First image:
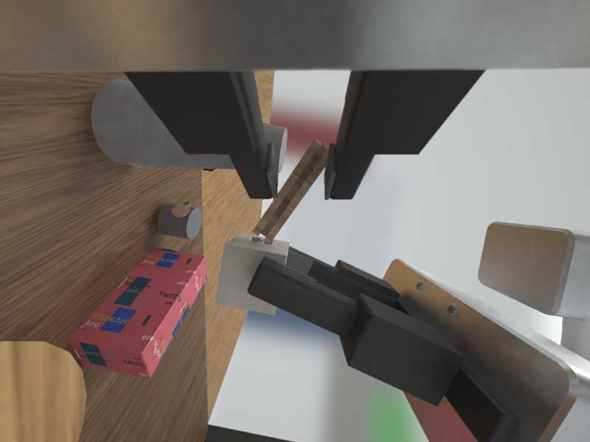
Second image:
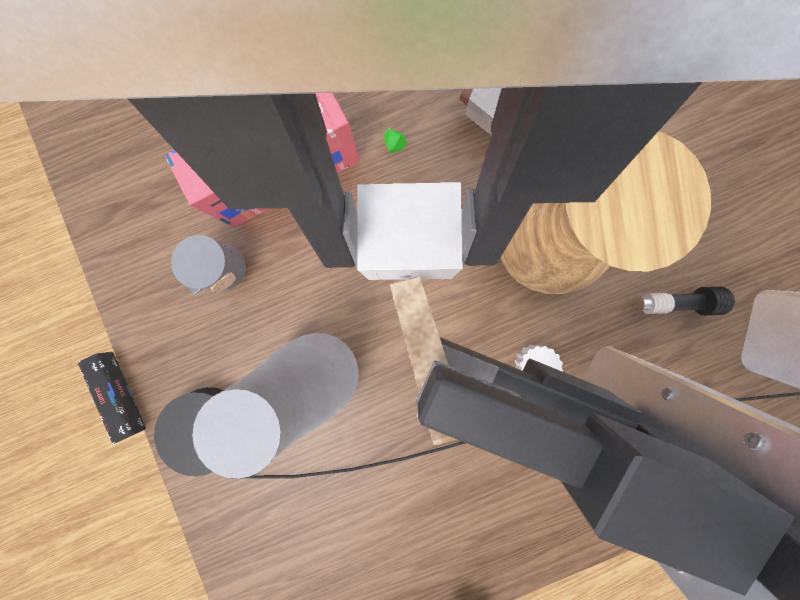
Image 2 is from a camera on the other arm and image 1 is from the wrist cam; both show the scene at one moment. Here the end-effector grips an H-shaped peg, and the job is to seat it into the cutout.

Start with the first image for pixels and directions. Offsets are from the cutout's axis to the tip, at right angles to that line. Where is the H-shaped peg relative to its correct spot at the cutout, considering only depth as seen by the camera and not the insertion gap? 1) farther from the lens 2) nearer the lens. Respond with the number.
2
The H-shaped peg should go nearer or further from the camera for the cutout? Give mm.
Further, 4.6 mm.
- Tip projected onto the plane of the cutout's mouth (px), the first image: [261, 242]
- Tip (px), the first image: [263, 234]
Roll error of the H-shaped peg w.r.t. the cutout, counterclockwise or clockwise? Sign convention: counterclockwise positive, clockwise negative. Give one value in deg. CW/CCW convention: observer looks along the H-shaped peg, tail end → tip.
0
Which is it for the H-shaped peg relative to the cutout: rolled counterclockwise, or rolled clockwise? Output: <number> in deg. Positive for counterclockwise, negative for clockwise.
0
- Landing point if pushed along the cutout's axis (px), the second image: [405, 275]
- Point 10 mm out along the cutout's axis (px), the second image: [394, 300]
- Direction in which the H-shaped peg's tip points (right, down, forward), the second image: [-0.24, -0.86, 0.45]
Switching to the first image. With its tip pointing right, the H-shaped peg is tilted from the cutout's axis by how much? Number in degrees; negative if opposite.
-22
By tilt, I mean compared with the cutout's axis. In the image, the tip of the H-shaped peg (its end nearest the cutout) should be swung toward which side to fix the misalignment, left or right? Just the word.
right
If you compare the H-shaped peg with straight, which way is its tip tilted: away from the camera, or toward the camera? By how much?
Away from the camera, 18 degrees
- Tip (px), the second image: [405, 286]
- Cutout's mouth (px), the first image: [261, 240]
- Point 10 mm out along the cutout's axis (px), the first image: [264, 223]
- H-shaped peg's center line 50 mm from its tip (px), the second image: [444, 415]
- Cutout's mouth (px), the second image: [394, 275]
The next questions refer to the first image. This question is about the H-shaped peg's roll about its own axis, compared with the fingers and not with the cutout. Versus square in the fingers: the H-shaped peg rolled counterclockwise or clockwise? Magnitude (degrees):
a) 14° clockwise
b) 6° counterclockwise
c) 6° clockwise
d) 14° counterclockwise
c
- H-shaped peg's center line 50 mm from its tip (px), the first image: [315, 159]
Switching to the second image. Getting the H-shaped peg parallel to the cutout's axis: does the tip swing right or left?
Right
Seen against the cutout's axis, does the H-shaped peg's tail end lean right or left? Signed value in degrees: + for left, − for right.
-14
